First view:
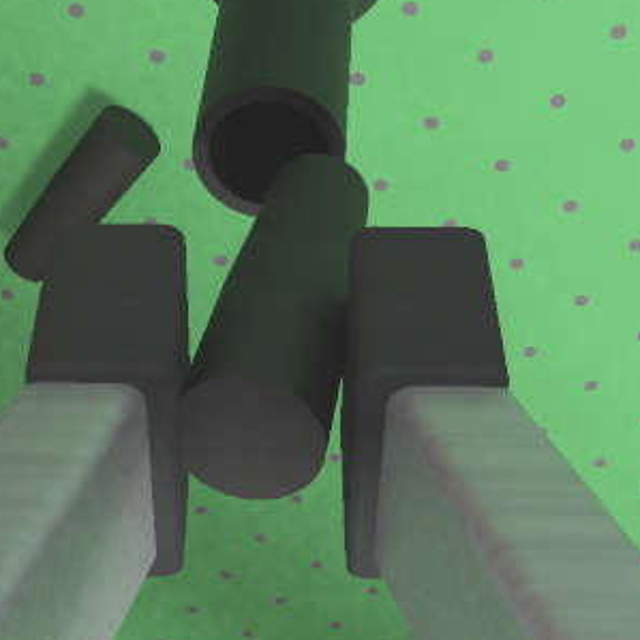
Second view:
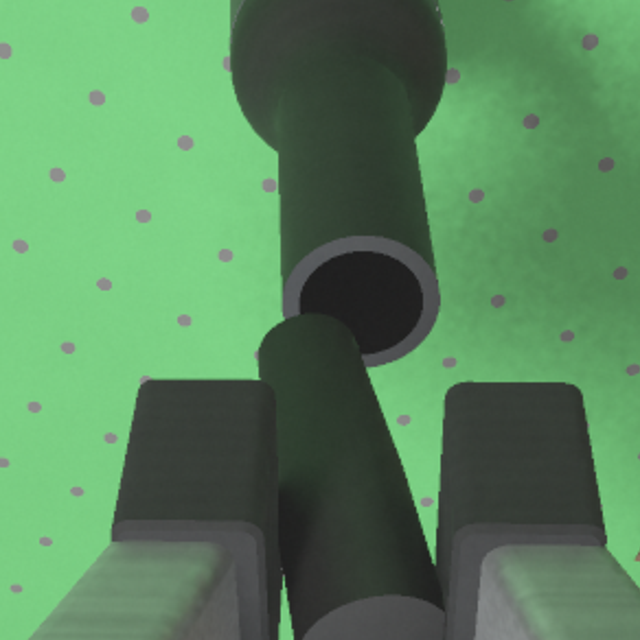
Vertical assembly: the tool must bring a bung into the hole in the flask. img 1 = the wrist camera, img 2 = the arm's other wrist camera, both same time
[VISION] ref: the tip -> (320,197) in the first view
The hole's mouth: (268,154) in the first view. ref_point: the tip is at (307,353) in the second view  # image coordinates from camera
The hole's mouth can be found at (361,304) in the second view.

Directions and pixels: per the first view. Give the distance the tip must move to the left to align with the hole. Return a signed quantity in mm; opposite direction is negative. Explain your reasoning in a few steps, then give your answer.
Tip at (320,197), hole at (268,154)
Gap along the axis ≈ 7.1 mm
Pushed straight in, it lands at (323,155)
Its miss has a component of 54.7 px to the right
Scale that way ≈ 10.57 px/mm
Offset = 54.7 / 10.57 = 5.2 mm
Answer: +5.2
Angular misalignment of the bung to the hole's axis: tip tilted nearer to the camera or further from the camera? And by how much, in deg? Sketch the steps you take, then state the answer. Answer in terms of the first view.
Tip at (320,197)
30 mm back along its center line: (258,401)
If it were straight, that would be at (305,419)
The difference has a component of 11.4 px nearer to the camera
At about 9.84 px/mm, that's 11.4 / 9.84 = 1.2 mm
Its back end leans asin(1.2 / 30) = 2° that way, so its tip points further from the camera
Answer: Further, 2°
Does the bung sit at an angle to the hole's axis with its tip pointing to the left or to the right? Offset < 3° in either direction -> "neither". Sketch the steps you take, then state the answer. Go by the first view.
Tip at (320,197)
30 mm back along its center line: (258,401)
If it were straight, that would be at (305,419)
The difference has a component of 48.4 px to the left
At about 13.27 px/mm, that's 48.4 / 13.27 = 3.6 mm
Its back end leans asin(3.6 / 30) = 7° that way, so its tip points to the right
Answer: Right
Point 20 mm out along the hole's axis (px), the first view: (253,281)
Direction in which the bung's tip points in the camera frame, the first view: [0.19, -0.63, 0.75]
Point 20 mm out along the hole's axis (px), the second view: (374,443)
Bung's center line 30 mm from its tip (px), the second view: (365,603)
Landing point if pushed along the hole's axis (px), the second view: (304,307)
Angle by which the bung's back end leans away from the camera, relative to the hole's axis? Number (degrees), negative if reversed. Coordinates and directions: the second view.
+3
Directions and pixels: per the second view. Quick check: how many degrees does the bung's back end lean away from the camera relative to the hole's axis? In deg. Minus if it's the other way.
+3
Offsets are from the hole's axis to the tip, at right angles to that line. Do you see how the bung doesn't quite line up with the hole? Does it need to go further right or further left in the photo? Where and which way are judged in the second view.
It needs to go further right.
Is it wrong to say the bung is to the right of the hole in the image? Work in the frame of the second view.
Yes
